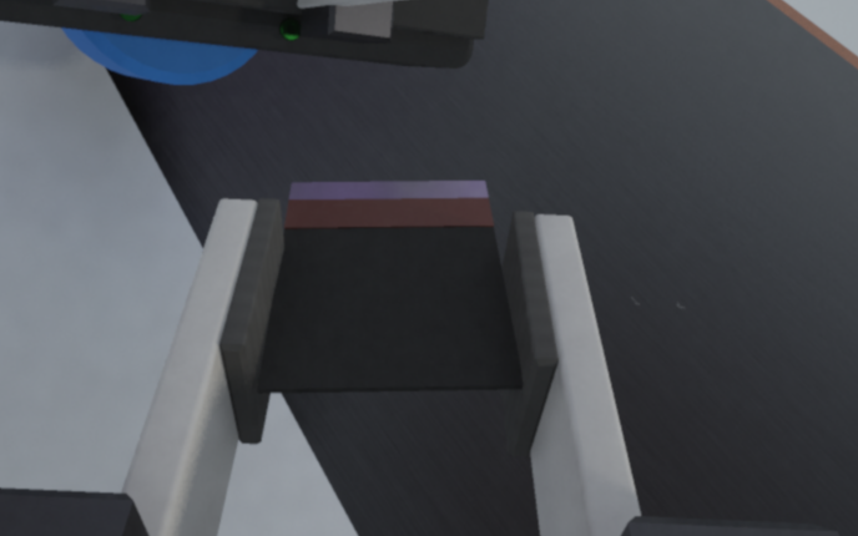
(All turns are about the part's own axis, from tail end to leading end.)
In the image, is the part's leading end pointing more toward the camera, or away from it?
away

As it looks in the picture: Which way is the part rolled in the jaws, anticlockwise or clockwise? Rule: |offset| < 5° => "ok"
ok

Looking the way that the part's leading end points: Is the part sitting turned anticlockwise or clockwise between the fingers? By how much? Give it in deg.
anticlockwise, 2.4°

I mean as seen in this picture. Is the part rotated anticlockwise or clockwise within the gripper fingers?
anticlockwise

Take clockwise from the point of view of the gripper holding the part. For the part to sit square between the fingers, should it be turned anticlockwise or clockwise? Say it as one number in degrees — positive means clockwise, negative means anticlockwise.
+2.4
